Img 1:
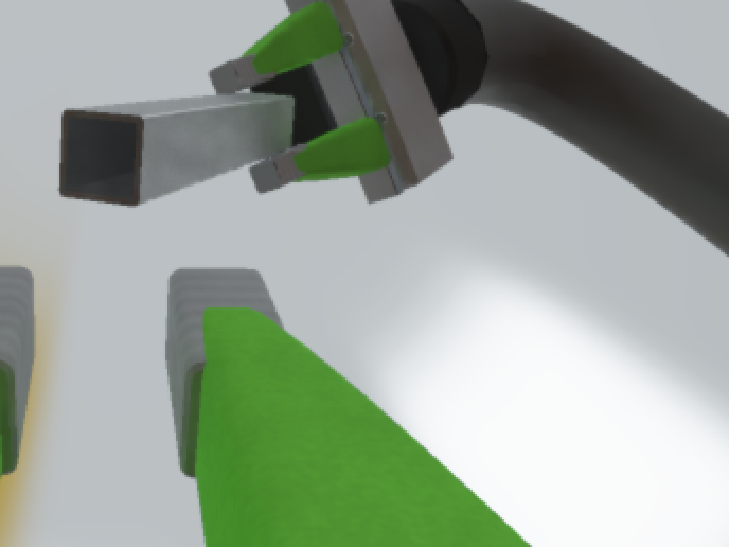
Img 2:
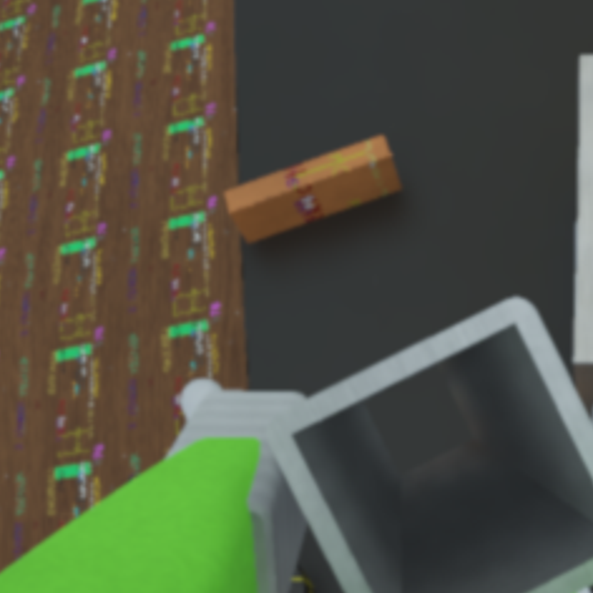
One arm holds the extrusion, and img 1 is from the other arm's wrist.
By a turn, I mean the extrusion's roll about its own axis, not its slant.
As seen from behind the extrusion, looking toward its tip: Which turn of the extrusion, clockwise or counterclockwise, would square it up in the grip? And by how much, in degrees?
27° clockwise
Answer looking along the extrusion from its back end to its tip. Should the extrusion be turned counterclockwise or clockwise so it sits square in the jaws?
Clockwise
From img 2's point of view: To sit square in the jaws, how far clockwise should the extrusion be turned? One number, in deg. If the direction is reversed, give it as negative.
27
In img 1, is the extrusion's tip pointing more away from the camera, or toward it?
Toward
